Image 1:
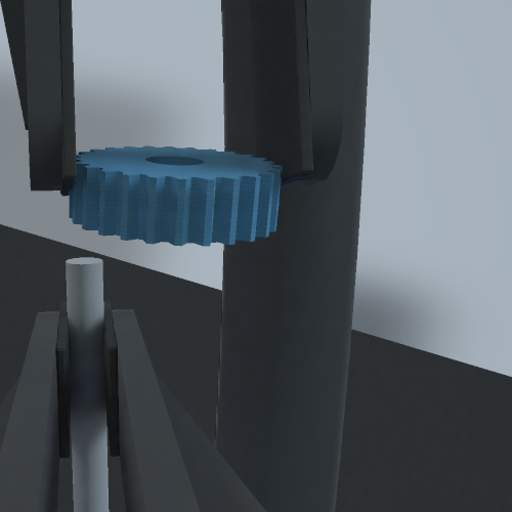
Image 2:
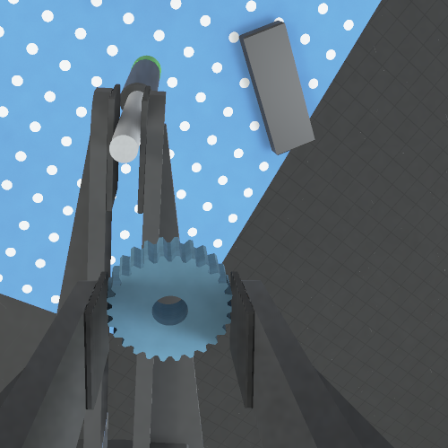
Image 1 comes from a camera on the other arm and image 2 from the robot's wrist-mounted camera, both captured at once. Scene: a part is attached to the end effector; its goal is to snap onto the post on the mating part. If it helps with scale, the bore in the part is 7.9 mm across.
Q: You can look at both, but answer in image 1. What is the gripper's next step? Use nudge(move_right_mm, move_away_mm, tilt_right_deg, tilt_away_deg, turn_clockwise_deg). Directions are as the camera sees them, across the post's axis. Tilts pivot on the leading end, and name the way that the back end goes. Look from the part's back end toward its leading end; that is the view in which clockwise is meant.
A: nudge(-13.5, 28.7, -3, 6, 0)
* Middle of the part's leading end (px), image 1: (171, 218)
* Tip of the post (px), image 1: (84, 260)
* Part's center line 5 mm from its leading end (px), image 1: (173, 182)
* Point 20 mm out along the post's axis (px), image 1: (80, 147)
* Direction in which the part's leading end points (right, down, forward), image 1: [-0.03, 0.97, 0.25]
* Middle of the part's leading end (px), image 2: (168, 290)
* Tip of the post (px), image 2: (123, 149)
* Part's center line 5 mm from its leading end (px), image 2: (169, 303)
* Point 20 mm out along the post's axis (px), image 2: (115, 176)
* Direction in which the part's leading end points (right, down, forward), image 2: [-0.05, -0.45, 0.89]
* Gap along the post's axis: 11 mm
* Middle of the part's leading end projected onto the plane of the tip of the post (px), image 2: (169, 268)
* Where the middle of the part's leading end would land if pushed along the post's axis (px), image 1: (172, 298)
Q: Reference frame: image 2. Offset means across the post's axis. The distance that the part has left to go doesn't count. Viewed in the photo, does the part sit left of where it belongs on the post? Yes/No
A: No
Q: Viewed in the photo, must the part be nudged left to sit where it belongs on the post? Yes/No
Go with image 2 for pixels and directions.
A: Yes
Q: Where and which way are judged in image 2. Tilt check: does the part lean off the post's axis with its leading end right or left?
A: Left
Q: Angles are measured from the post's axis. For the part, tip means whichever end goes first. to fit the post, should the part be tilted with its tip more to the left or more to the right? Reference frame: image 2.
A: right
